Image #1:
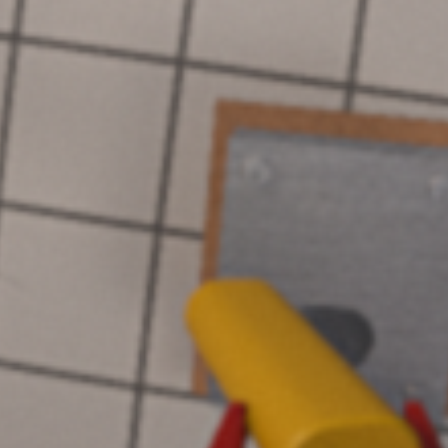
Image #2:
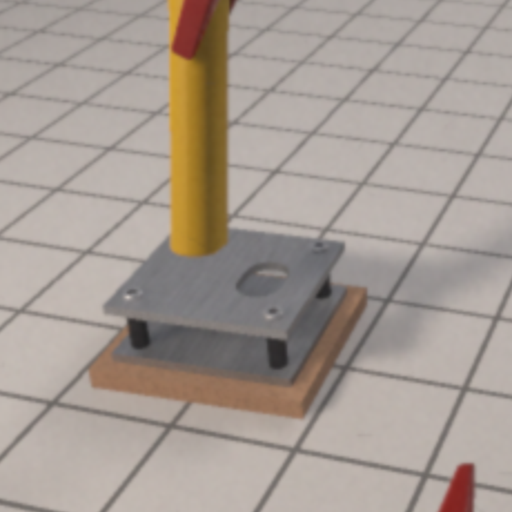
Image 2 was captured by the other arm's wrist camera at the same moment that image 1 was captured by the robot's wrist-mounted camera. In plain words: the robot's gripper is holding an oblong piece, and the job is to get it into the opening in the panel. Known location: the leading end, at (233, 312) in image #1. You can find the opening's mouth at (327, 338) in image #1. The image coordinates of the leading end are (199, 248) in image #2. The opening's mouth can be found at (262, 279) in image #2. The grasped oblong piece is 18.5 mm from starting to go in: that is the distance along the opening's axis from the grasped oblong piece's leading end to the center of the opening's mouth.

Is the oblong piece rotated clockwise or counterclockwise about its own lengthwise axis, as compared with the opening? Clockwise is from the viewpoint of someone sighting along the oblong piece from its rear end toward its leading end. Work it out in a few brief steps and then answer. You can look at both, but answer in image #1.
Across its leading end, its midline runs from (188, 315) to (278, 310)
Matched to the opening, that would run from (188, 311) to (277, 314)
So it's rolled about 6° counterclockwise
Answer: counterclockwise
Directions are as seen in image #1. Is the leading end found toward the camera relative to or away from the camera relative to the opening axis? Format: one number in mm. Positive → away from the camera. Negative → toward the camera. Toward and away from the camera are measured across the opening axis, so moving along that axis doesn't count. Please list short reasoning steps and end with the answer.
Image #1: leading end at (233, 312), opening at (327, 338)
Image #2: leading end at (199, 248), opening at (262, 279)
Let g be the gap along the axis, d the offset away from image #1's camera, and s the offset to the right in image #1
s ≈ -16.6 mm
In image #1 it looks -4.5 mm out along the axis: 0.28 g + 0.95 d + 0.13 s = -4.5
In image #2 it looks 9.5 mm out along the axis: 0.84 g - 0.24 d + 0.48 s = 9.5
Solving: g = 18.5 mm, d = -7.9 mm
Answer: -7.9
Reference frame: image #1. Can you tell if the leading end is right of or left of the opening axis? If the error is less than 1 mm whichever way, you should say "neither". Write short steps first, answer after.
Leading end at (233, 312), opening at (327, 338)
Gap along the axis ≈ 18.5 mm
Pushed straight in, it lands at (240, 286)
Its miss has a component of 91.8 px left
Scale that way ≈ 5.52 px/mm
Offset = 91.8 / 5.52 = 16.6 mm
Answer: left
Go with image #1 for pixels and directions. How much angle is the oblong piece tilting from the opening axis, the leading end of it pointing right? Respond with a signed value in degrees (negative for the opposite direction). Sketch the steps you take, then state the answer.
Leading end at (233, 312)
50 mm back along its center line: (311, 414)
If it were straight, that would be at (205, 414)
The difference has a component of 105.1 px right
At about 7.94 px/mm, that's 105.1 / 7.94 = 13.2 mm
Its rear end leans asin(13.2 / 50) = 15° that way, so its leading end points left
Answer: -15
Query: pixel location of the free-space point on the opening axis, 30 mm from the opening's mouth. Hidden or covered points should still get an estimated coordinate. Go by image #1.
(328, 391)
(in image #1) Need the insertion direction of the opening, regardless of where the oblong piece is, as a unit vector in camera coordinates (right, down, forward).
[0.00, -0.07, 1.00]
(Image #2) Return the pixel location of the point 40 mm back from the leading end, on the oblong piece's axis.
(199, 89)
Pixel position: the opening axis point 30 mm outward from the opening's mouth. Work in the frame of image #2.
(253, 180)
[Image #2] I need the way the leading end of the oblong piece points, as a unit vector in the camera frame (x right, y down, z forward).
[-0.06, 0.98, 0.21]
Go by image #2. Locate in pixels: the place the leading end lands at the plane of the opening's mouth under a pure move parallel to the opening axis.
(207, 309)
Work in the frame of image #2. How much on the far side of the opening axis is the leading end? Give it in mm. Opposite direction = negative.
-10.9
